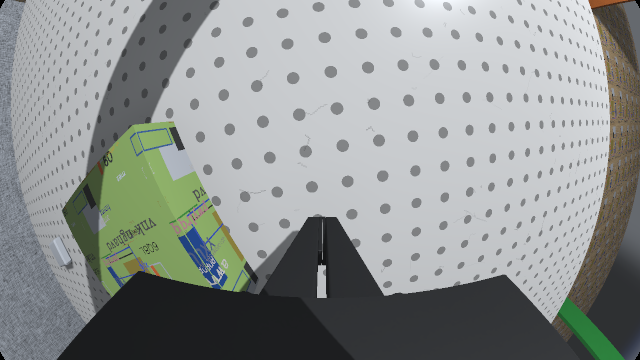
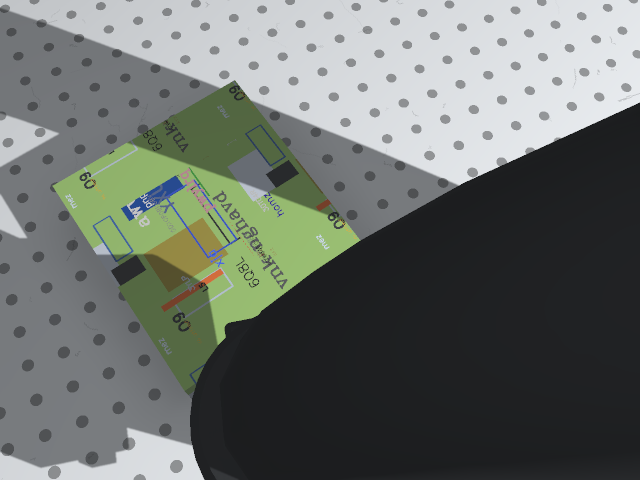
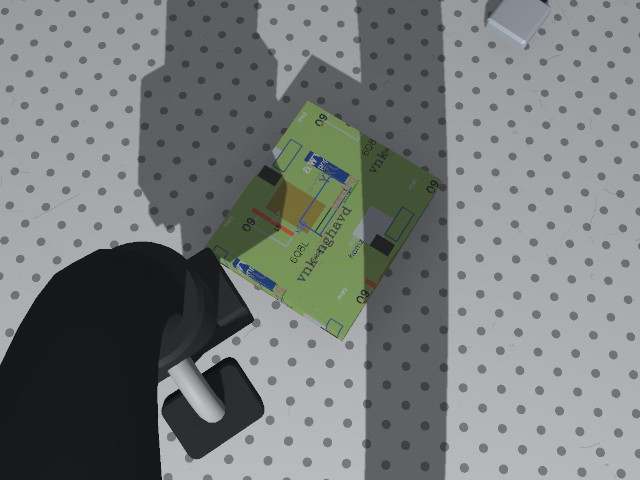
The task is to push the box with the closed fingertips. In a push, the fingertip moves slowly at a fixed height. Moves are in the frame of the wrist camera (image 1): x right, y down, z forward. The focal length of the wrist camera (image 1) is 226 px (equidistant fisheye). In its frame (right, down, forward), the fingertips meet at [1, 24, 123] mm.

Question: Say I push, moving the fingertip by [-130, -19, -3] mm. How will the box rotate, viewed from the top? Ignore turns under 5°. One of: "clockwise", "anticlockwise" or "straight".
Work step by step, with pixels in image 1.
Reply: The push goes from [322, 223] to [134, 187].
In image 1, it goes mostly left.
The center of mass is at [139, 246]. Projected to the push's height, it's at [143, 242].
The push's line passes above the center of mass.
Pushing left, above the center of mass, turns it counterclockwise.
Answer: anticlockwise
